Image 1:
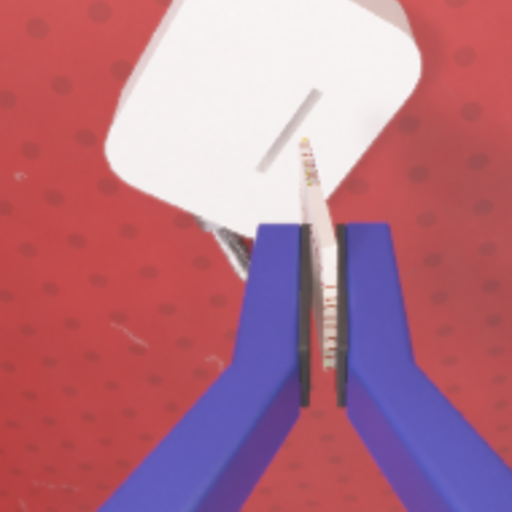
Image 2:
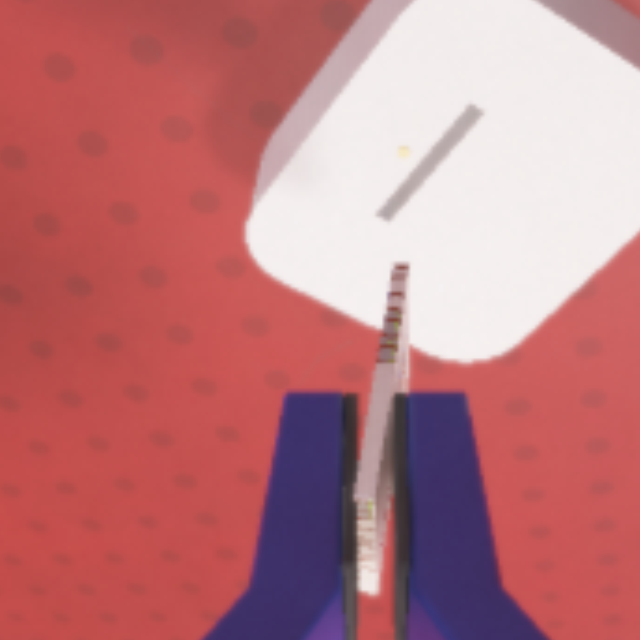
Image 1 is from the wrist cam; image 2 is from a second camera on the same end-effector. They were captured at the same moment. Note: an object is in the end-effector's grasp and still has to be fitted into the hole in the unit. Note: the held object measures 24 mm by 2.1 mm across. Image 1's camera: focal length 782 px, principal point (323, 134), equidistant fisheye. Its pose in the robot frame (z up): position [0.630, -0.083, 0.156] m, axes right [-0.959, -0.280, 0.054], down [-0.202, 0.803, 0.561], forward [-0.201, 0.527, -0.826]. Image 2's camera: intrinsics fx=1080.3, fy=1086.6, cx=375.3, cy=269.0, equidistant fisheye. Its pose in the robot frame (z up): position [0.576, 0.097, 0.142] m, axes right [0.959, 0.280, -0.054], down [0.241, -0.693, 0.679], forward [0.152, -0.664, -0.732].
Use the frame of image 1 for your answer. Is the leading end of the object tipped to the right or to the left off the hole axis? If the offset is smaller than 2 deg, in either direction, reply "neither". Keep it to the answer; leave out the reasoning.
left
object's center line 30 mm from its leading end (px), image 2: (368, 533)

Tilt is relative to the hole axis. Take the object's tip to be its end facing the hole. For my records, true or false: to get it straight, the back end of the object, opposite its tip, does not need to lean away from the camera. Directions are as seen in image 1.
False

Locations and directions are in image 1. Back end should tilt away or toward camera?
away

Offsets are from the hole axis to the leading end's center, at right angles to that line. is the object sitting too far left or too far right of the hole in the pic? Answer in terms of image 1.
too far right

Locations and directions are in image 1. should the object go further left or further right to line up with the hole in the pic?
further left

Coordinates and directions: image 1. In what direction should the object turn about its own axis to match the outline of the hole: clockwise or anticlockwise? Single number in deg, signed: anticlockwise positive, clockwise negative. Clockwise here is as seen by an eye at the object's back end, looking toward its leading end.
-33

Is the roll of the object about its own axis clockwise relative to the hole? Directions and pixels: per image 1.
no
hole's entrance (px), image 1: (287, 132)
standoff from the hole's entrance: 27.8 mm
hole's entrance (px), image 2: (428, 165)
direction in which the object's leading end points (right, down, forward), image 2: [0.13, -0.75, 0.65]
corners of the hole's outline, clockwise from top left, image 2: (470, 102), (486, 112), (389, 223), (374, 214)

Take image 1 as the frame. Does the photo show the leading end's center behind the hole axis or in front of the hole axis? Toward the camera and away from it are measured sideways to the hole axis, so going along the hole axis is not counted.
in front
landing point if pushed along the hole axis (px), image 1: (300, 115)
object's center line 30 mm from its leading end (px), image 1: (328, 304)
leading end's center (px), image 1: (305, 198)
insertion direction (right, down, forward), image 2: [0.05, -0.68, 0.73]
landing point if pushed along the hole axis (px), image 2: (408, 187)
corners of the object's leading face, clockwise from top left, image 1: (297, 141), (309, 140), (312, 251), (301, 252)
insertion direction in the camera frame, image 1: [-0.05, -0.56, 0.83]
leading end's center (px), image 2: (401, 323)
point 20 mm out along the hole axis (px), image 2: (425, 259)
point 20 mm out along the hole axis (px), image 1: (289, 190)

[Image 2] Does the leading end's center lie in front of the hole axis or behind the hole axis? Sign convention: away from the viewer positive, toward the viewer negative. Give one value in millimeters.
4.1

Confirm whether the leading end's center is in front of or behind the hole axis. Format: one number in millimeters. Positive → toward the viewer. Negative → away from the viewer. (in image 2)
-4.1
